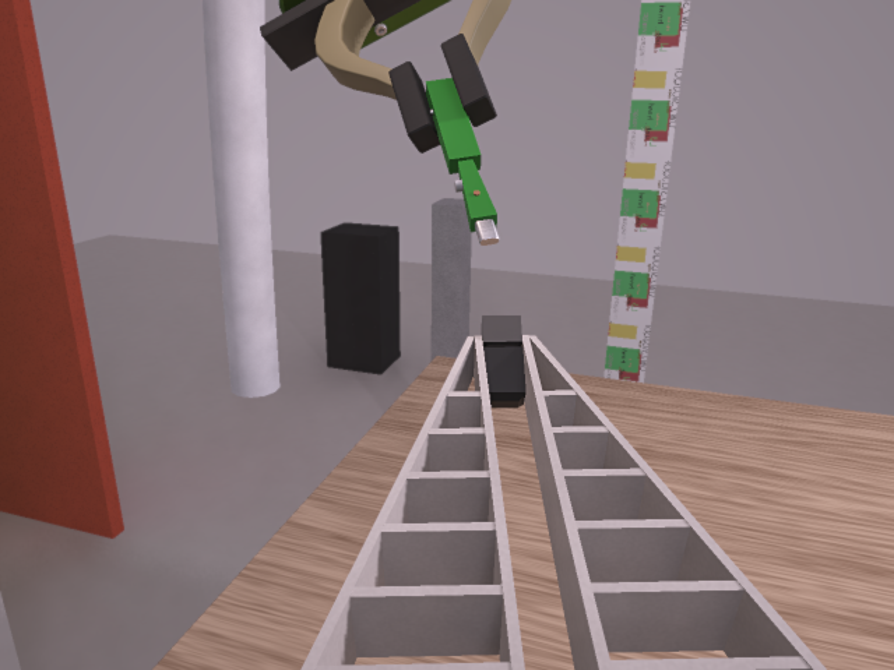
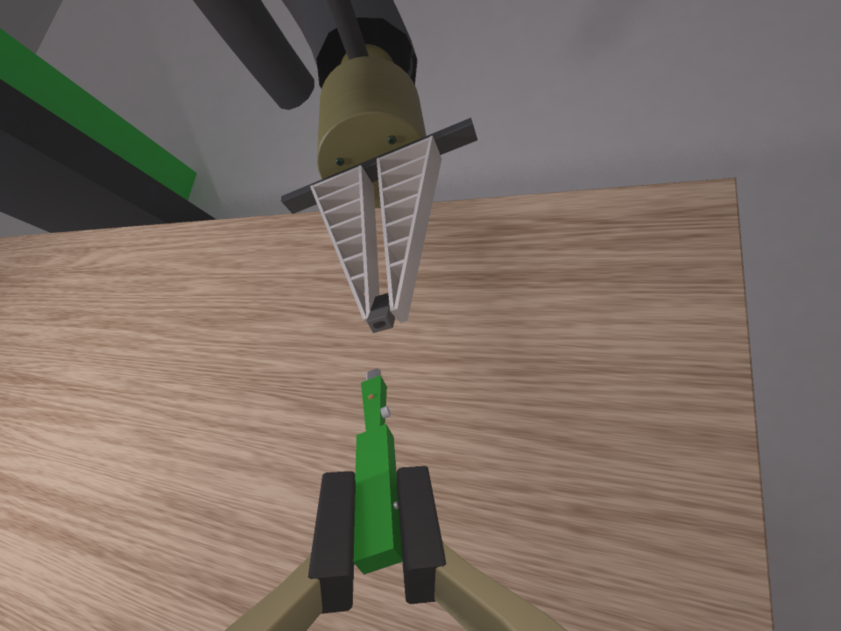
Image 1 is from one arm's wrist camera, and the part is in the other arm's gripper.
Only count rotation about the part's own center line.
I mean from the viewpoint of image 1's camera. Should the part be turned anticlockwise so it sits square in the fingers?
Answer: Yes
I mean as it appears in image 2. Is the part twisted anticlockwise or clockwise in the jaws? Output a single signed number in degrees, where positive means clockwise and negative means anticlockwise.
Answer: -23
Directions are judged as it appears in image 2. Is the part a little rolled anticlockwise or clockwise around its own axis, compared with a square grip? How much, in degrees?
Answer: Anticlockwise, 23°
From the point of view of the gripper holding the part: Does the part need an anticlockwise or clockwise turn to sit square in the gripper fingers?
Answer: Clockwise
